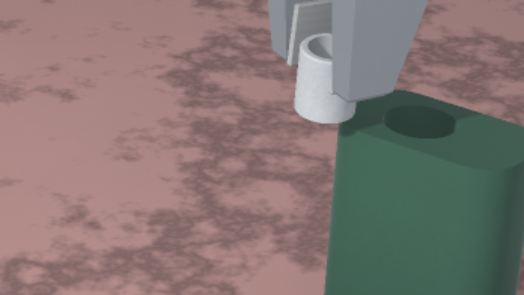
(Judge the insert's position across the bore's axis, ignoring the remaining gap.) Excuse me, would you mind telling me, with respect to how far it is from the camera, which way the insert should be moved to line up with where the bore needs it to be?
Farther from the camera
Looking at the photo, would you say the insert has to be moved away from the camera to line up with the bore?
Yes
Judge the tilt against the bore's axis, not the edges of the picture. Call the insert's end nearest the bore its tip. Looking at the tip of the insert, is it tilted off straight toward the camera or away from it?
Away
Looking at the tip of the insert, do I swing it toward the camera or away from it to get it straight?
Toward
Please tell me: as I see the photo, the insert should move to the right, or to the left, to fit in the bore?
To the right
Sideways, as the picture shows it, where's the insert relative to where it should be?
Too far left
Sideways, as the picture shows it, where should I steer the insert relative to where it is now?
Further right
